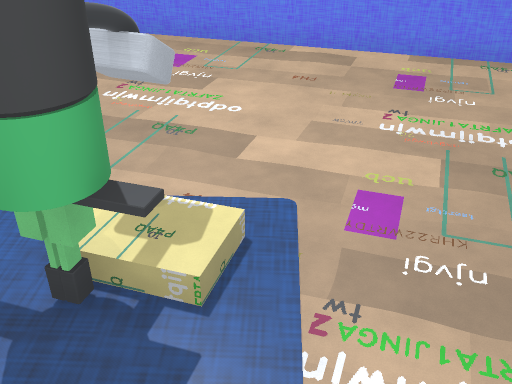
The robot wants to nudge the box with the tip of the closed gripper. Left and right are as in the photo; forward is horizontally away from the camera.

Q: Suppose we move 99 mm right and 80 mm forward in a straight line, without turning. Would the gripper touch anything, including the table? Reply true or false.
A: true
